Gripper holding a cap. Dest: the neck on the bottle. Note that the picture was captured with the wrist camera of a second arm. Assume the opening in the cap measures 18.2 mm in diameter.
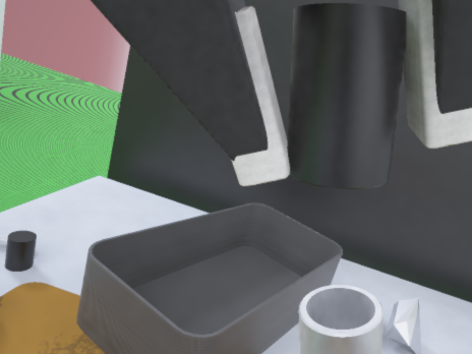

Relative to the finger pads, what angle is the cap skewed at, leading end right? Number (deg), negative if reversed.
-15

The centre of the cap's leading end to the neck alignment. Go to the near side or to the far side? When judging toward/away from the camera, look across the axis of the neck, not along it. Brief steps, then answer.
Leading end at (337, 173), neck at (340, 306)
Gap along the axis ≈ 26.9 mm
Pushed straight on, it lands at (337, 286)
Its miss has a component of 20.8 px to the far side
Scale that way ≈ 2.62 px/mm
Offset = 20.8 / 2.62 = 7.9 mm
Answer: near side

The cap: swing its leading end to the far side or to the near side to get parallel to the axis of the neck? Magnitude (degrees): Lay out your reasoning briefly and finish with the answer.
If it were straight, the cap would be seen about 74° from end-on
It's seen about 75° from end-on
Its rear end leans 75 - 74 = 1° to the far side, so its leading end points to the near side
Answer: far side, 1°

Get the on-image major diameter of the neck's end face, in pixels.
85 px

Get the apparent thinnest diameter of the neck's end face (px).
51 px

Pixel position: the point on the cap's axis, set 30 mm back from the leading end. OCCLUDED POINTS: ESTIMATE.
(350, 22)

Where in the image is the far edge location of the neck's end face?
(340, 284)

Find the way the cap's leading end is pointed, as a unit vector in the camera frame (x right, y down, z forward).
[-0.06, 0.96, 0.26]

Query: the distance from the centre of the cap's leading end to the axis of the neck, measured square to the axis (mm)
8.0 mm
